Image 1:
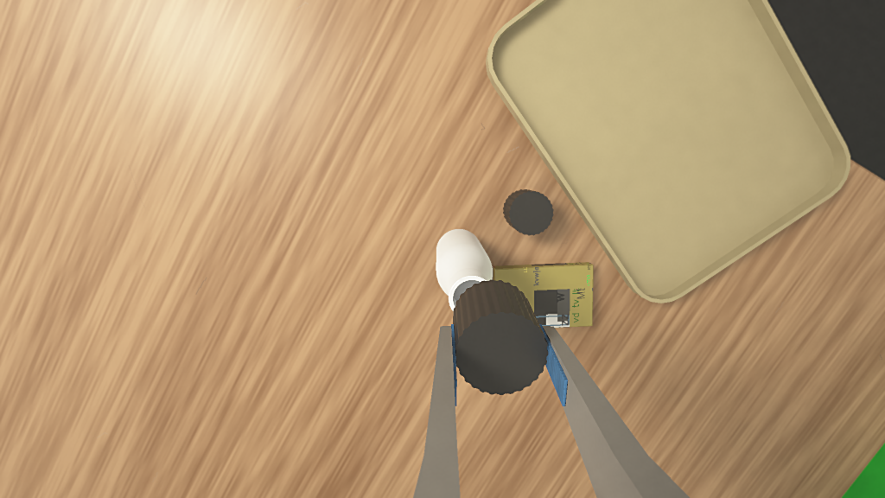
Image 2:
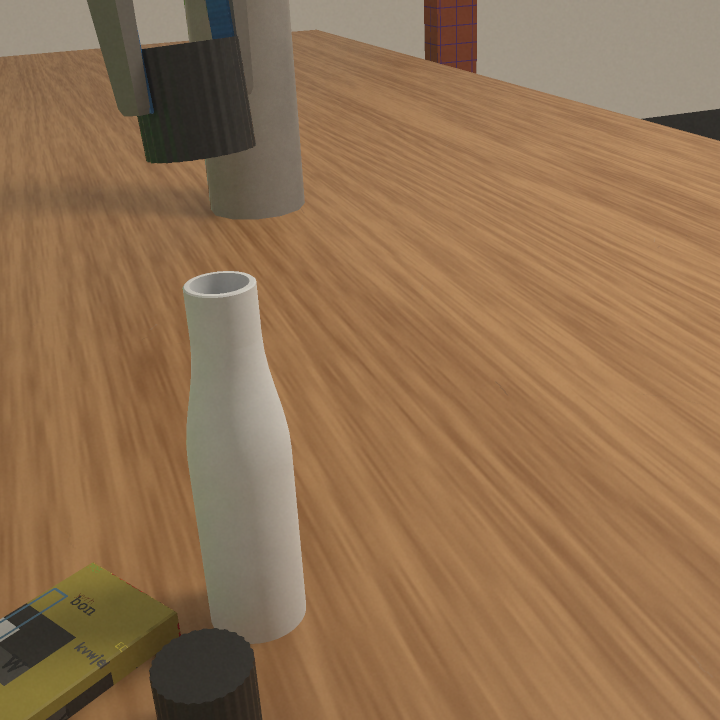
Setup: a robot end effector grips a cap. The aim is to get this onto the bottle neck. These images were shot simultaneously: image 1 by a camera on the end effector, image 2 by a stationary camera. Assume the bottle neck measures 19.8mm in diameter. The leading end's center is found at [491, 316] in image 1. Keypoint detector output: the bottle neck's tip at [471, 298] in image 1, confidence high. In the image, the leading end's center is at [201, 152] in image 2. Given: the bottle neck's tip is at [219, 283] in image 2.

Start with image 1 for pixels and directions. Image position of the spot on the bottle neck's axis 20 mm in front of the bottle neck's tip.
[475, 313]
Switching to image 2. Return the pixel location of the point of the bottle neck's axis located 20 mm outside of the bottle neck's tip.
[210, 211]
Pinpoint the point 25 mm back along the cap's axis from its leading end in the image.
[182, 47]
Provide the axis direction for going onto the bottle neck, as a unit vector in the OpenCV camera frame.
[0.05, 0.91, 0.42]
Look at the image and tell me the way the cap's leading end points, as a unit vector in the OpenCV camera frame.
[0.13, 0.93, 0.34]
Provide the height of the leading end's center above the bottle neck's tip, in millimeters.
36.6 mm
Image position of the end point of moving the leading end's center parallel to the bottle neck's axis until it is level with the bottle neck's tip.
[218, 290]
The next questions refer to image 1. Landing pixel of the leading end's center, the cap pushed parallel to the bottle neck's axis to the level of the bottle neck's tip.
[481, 288]
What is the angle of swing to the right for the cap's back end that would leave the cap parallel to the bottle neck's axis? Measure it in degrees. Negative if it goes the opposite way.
2.8
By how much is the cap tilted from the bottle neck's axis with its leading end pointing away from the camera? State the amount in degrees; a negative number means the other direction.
-6.1
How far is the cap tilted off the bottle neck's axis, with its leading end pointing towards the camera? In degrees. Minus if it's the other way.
6.1
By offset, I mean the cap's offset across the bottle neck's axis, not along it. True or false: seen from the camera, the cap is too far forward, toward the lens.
True
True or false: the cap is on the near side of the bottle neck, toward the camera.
True
